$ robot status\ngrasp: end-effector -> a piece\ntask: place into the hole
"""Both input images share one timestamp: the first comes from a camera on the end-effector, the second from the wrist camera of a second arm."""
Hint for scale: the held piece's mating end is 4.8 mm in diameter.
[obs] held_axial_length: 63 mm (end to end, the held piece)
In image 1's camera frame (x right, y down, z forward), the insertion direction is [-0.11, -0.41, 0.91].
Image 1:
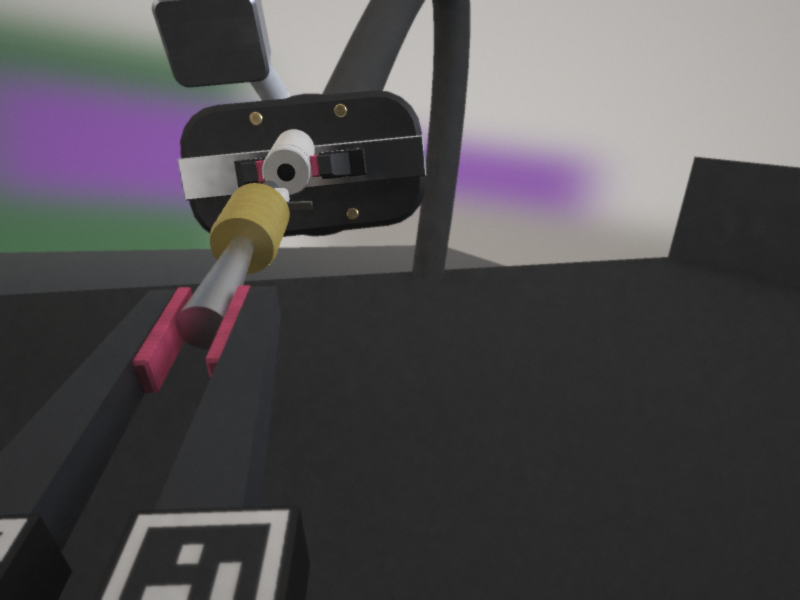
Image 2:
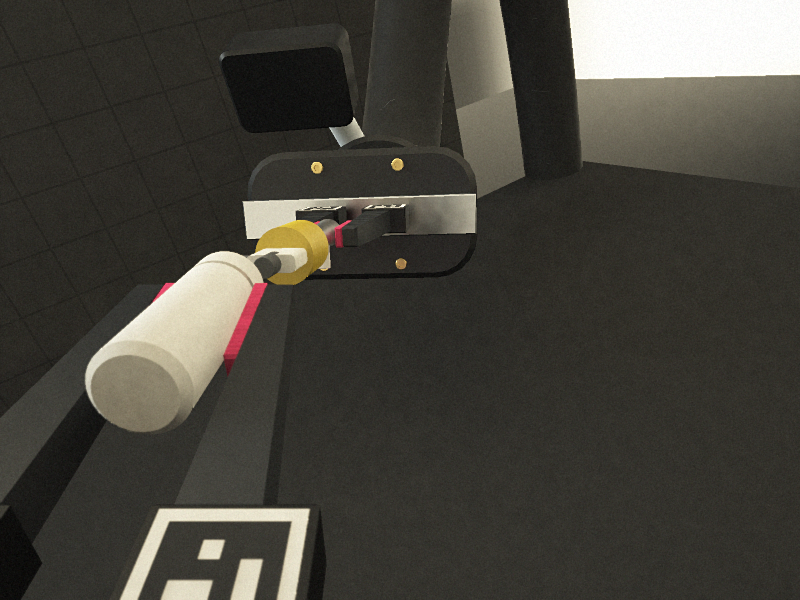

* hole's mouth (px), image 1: x=286, y=172
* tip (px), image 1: x=270, y=189
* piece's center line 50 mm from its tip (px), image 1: x=221, y=287
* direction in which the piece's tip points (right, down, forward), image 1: [-0.02, -0.53, 0.85]
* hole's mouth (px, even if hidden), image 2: x=229, y=284
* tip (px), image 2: x=263, y=268
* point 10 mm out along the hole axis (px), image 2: x=242, y=268
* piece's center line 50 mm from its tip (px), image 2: x=319, y=237
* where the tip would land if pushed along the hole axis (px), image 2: x=246, y=290
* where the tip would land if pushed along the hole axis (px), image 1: x=275, y=177
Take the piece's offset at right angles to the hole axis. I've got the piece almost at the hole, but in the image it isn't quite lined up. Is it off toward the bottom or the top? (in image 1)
bottom
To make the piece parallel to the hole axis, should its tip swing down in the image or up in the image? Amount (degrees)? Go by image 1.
down, 7.7°
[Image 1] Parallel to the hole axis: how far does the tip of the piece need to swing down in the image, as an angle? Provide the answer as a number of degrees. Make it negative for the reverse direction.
7.7
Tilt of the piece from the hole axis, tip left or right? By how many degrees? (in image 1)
right, 4.9°
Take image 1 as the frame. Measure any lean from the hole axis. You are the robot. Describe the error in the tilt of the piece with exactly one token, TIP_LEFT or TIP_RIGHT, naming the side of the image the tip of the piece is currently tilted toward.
TIP_RIGHT
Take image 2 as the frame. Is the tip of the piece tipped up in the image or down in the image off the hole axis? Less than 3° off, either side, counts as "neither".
up
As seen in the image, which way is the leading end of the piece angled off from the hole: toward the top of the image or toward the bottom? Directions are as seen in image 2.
top
